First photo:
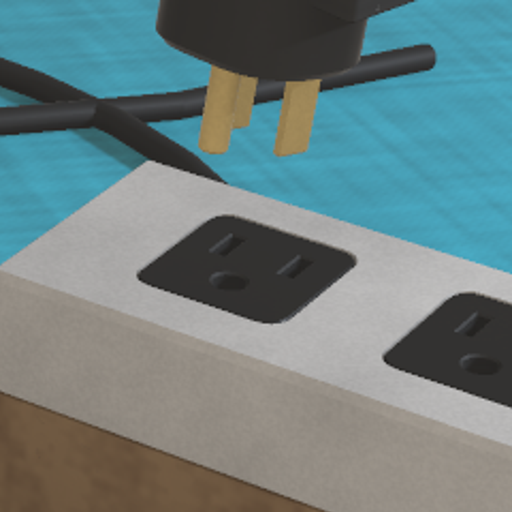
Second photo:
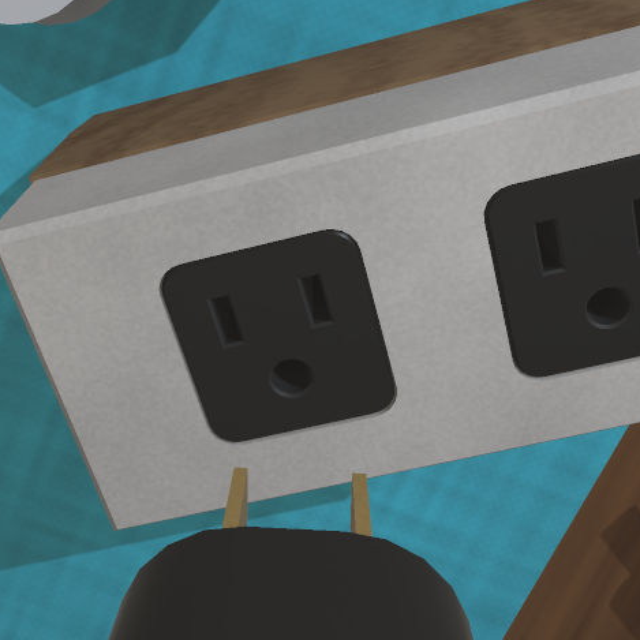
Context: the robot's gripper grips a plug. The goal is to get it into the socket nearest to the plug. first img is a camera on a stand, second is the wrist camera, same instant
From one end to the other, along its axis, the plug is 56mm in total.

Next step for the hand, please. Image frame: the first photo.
Swing the plug's rear end 4 deg to the left and 8 deg nearer to the camera, pivoting on its tip. Twist it 16 deg anticlockwise, as seen from its rear end. Shift the plug 3 mm to the right and 8 mm further from the camera. Then push it straight in.
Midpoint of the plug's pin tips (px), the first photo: [238, 145]
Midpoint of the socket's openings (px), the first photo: [247, 267]
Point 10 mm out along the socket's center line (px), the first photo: [253, 213]
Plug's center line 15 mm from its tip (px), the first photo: [254, 54]
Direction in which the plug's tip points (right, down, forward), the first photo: [-0.09, 0.89, 0.44]
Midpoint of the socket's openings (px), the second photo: [280, 343]
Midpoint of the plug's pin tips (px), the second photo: [298, 537]
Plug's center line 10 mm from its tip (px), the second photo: [294, 607]
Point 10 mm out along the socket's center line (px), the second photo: [279, 387]
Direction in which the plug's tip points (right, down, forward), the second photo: [0.05, -0.17, 0.98]
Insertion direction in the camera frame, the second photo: [0.02, -0.32, 0.95]
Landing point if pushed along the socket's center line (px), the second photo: [297, 392]
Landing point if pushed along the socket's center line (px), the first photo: [223, 287]
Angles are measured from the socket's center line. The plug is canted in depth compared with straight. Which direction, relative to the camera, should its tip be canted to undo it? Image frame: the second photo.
Toward the camera
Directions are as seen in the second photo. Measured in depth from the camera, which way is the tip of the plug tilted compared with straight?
Away from the camera
